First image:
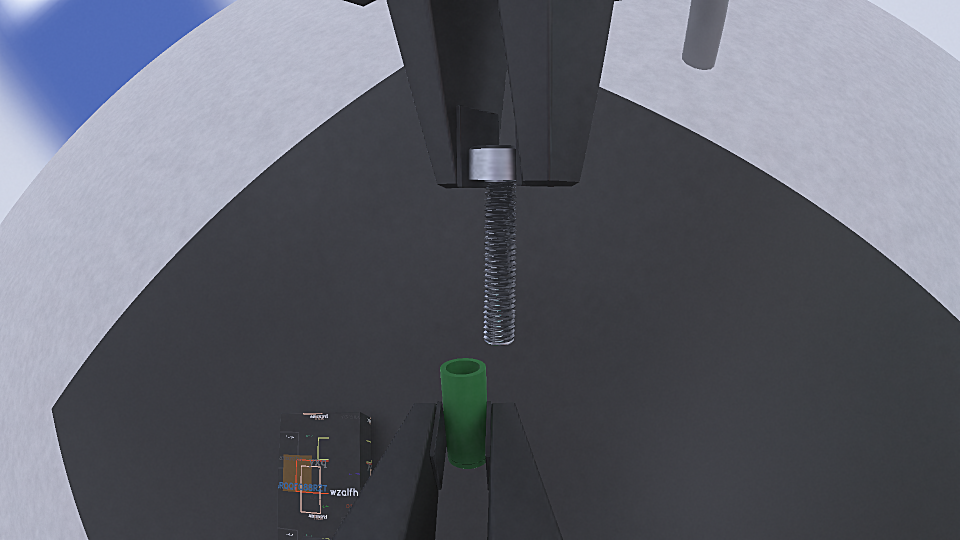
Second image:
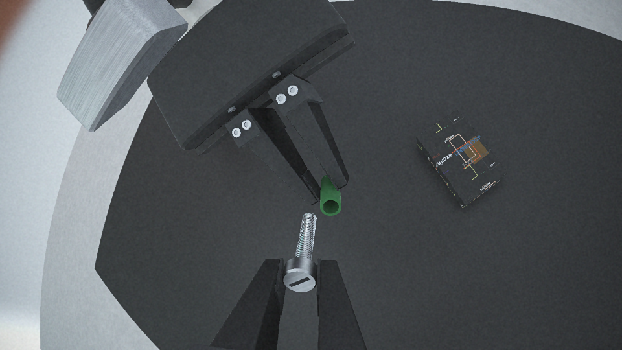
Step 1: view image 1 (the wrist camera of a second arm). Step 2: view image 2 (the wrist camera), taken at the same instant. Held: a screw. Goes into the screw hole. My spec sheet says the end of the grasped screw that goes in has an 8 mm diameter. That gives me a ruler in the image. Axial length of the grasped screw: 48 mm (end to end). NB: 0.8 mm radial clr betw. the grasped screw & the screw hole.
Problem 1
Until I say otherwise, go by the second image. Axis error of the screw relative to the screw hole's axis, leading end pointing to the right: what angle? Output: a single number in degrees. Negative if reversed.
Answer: 2.5
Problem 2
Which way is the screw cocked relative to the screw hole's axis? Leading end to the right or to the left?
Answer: right
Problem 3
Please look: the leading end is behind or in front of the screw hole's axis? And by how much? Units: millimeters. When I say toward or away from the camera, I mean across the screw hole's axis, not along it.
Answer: behind, 1 mm
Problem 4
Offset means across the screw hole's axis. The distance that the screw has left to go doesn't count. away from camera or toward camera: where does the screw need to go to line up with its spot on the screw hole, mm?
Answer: toward camera, 1 mm
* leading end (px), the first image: [499, 340]
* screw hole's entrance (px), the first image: [462, 367]
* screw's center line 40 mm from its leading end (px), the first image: [500, 180]
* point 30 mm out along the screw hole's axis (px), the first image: [457, 260]
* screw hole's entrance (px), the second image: [330, 206]
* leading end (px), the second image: [309, 217]
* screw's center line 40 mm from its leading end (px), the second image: [301, 269]
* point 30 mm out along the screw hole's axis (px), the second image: [331, 239]
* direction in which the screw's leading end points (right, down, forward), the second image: [0.07, -0.43, 0.90]
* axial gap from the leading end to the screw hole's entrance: 10 mm
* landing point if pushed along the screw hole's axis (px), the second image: [310, 207]
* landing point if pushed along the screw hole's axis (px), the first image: [500, 376]
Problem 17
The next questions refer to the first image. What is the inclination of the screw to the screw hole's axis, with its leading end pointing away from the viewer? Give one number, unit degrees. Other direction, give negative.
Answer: 1.5
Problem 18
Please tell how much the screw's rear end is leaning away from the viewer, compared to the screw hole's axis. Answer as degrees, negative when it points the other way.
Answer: -1.5
